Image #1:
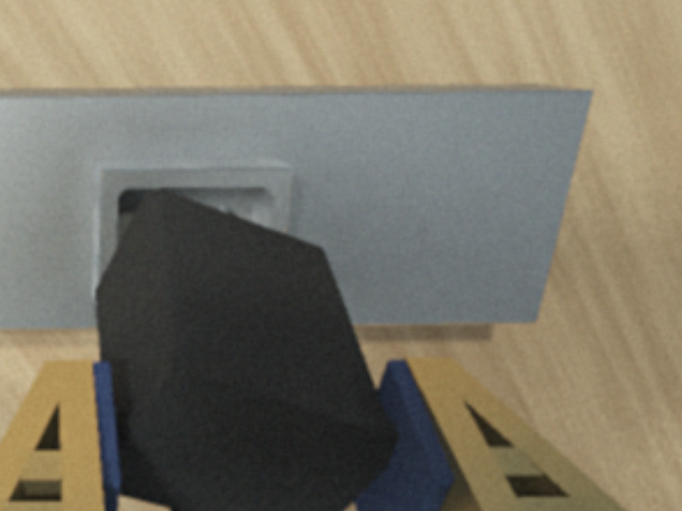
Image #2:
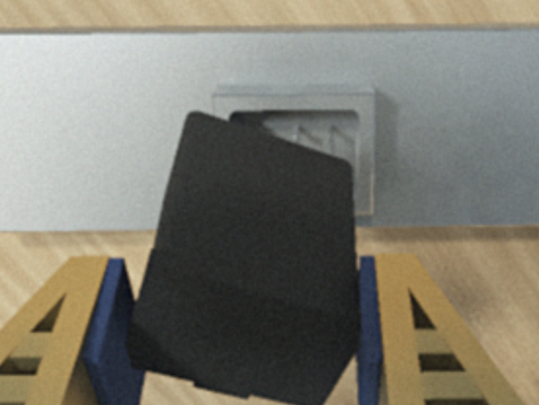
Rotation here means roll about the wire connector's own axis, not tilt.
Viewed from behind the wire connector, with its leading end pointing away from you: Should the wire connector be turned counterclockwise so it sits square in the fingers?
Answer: Yes
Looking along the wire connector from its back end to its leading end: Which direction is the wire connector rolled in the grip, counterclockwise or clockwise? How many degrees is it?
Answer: 21° clockwise
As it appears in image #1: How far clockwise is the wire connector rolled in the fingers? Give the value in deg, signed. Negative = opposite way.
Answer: 21
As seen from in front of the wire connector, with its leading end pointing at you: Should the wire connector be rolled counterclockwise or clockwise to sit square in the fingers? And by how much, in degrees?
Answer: 21° clockwise
